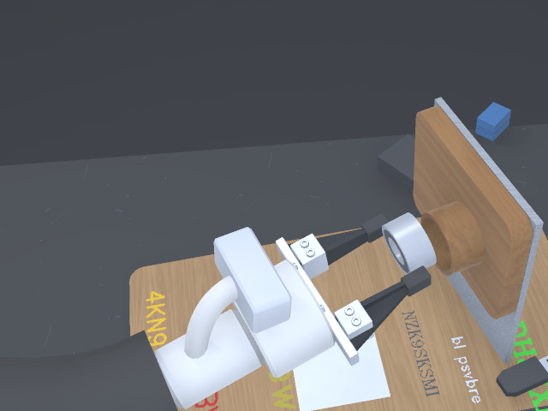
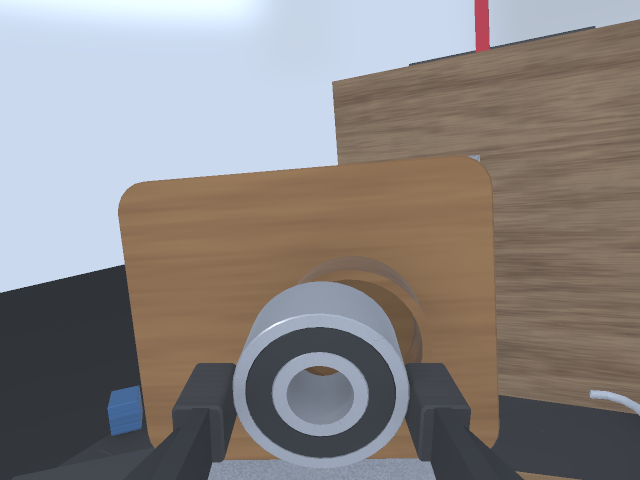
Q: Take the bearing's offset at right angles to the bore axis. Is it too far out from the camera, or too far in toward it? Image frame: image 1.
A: Too far out from the camera, 1.5 mm.

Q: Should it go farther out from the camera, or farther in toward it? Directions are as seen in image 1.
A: Farther in toward the camera, 1.5 mm.

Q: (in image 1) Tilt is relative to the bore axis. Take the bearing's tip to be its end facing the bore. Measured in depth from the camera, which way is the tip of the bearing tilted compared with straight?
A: Toward the camera

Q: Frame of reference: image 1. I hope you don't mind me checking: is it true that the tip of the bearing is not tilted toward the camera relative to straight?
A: No

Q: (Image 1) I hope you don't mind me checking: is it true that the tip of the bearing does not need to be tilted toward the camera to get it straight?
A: Yes

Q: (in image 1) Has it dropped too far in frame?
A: No

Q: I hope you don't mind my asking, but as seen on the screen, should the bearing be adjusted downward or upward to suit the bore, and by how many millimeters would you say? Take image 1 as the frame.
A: Downward, 7.0 mm

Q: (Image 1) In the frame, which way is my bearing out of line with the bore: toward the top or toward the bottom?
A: top

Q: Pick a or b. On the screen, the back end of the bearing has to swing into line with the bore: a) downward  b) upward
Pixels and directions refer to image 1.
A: b

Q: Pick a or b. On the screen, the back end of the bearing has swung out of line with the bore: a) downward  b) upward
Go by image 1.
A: a
